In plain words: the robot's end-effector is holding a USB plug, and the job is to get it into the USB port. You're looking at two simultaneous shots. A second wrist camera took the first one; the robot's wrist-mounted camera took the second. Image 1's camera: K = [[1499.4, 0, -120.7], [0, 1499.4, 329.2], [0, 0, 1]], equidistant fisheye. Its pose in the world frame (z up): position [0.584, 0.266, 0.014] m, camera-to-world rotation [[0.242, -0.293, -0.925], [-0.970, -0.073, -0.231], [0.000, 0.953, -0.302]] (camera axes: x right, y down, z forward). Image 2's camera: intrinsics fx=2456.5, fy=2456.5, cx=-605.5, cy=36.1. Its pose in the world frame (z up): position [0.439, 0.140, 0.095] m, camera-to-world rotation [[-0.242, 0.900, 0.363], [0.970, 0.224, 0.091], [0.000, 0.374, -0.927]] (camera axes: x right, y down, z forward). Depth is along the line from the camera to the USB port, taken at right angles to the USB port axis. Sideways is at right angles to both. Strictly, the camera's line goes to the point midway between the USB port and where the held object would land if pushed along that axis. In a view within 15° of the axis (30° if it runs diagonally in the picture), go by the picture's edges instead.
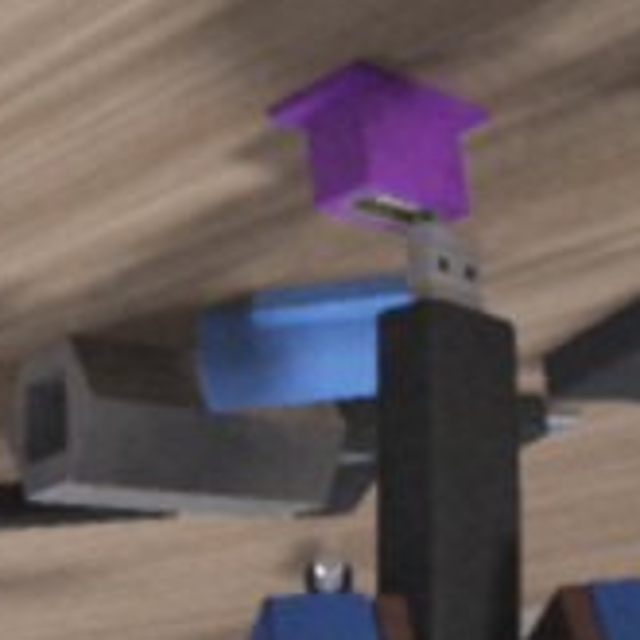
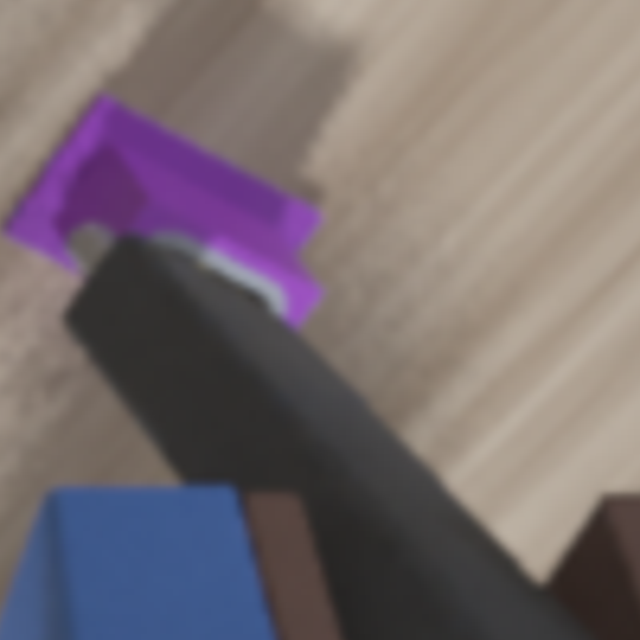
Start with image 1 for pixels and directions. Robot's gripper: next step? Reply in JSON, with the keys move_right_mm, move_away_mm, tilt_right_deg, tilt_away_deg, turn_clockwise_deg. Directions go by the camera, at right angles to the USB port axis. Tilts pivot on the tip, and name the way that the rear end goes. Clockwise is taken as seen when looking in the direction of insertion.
{"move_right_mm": -3.8, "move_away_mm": -3.6, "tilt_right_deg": 5, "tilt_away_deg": -2, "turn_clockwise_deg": -3}
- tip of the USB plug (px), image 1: (443, 232)
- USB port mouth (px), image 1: (393, 210)
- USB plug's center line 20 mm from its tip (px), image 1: (450, 478)
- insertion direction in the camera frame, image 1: [0.00, -0.95, 0.30]
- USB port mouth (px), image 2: (205, 289)
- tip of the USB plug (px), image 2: (128, 268)
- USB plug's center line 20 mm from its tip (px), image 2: (270, 433)
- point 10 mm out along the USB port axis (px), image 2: (262, 377)
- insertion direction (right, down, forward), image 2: [0.00, -0.37, 0.93]
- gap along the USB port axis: 1.1 mm
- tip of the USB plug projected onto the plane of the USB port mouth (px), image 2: (123, 259)
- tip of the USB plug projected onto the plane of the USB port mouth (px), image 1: (441, 220)
